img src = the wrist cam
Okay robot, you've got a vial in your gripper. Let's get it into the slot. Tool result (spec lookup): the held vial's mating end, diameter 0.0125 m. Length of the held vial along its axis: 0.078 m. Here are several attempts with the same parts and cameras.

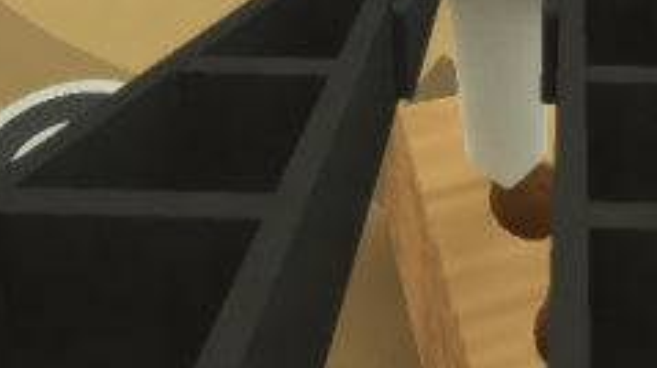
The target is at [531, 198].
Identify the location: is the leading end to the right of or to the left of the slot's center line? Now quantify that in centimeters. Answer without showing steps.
0.44 cm left

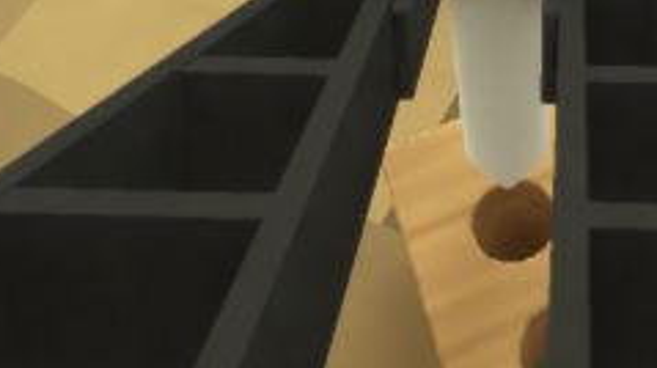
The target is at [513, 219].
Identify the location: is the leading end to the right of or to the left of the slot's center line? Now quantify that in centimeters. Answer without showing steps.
0.09 cm right
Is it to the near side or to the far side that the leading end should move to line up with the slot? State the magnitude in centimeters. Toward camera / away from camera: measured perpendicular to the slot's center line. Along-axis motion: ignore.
0.35 cm to the near side

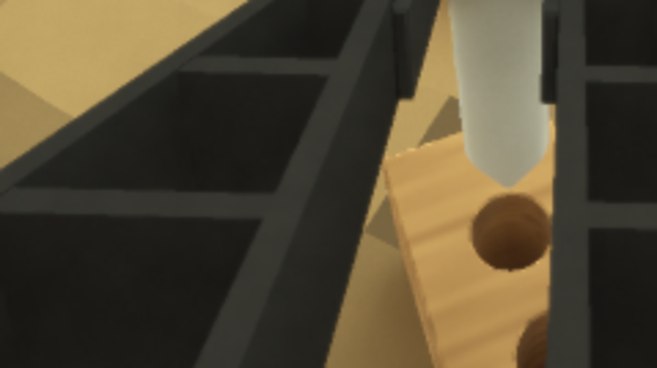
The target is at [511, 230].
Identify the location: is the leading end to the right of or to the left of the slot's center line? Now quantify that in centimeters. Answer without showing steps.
0.00 cm
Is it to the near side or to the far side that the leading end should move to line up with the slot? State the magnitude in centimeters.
0.00 cm
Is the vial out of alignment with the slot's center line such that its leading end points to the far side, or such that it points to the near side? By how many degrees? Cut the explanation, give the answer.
0.0°

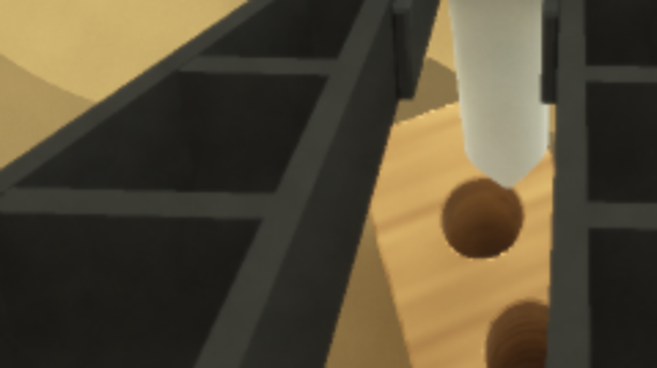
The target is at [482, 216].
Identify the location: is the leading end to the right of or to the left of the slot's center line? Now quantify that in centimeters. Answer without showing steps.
0.48 cm right
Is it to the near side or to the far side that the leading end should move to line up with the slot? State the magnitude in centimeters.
0.09 cm to the near side
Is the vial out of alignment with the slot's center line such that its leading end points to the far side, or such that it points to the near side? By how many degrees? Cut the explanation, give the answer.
5.7° to the near side

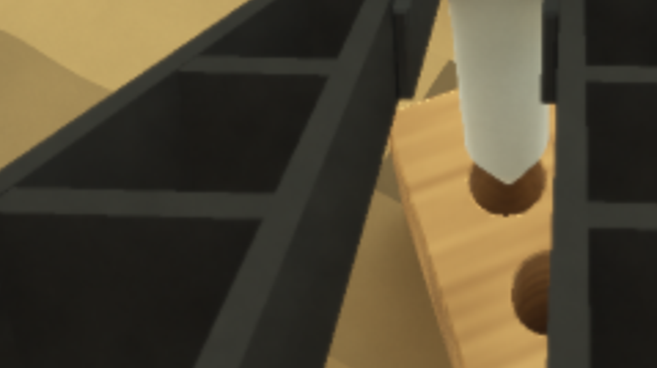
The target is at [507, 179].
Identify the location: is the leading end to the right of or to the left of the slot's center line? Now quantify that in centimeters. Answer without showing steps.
0.03 cm right
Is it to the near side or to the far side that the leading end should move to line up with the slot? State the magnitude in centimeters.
0.92 cm to the far side
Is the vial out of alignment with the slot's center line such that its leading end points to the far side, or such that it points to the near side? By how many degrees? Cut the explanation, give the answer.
0.0°

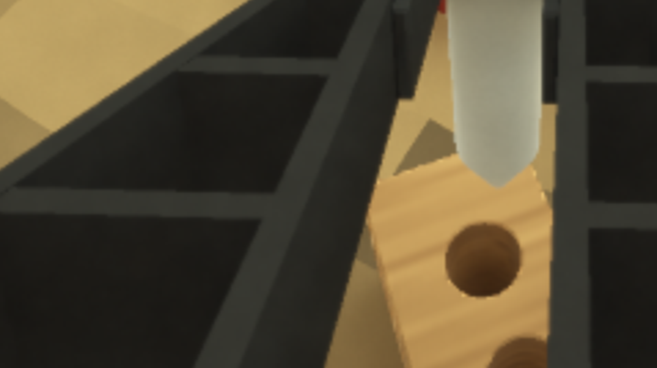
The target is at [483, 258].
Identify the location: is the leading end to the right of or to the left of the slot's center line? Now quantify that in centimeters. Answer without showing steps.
0.32 cm right
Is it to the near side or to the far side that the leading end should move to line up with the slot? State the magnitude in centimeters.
0.04 cm to the far side

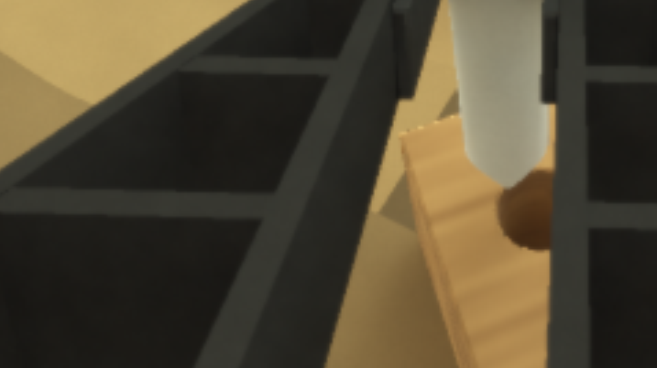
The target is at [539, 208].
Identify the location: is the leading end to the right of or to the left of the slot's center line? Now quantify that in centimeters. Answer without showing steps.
0.48 cm left
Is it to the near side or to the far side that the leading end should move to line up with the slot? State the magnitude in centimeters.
0.31 cm to the near side
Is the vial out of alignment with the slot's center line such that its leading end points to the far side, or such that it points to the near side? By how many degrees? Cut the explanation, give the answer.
0.0°

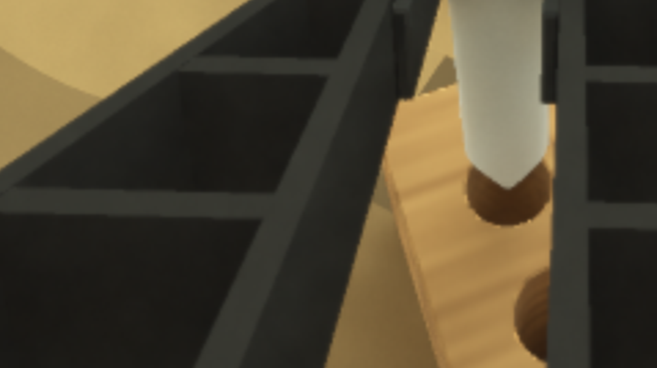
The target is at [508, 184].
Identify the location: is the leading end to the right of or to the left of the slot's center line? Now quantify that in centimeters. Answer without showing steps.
0.00 cm
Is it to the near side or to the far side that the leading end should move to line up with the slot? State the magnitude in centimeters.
0.00 cm
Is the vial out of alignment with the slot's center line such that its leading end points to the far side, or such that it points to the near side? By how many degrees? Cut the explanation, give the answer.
0.3° to the near side
